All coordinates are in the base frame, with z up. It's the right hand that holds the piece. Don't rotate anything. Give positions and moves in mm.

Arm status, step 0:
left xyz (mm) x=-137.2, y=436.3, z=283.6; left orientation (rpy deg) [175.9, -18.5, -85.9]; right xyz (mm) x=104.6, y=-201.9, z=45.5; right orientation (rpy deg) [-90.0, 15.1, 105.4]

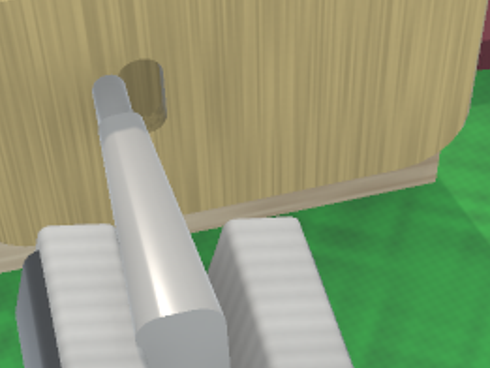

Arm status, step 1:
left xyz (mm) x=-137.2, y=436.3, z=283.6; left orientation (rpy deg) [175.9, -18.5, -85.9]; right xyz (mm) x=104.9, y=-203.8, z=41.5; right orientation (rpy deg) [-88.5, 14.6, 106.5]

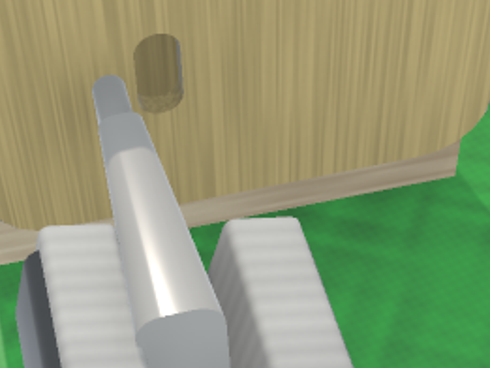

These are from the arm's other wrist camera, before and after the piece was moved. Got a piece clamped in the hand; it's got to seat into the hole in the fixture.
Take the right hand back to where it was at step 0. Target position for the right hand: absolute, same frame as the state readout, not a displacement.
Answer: x=104.6, y=-201.9, z=45.5
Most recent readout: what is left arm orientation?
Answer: [175.9, -18.5, -85.9]
